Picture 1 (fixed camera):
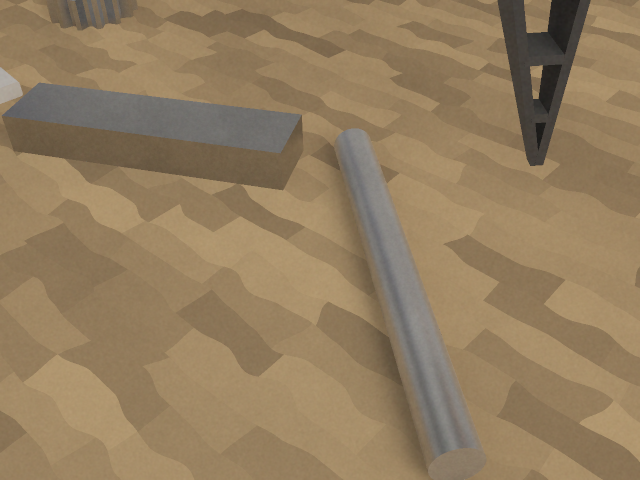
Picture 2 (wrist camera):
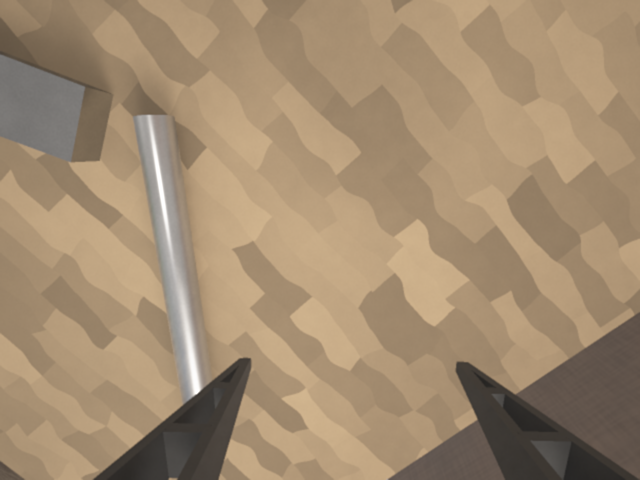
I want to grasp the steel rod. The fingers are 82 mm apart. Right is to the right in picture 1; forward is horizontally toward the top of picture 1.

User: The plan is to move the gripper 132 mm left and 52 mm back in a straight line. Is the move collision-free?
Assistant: Yes
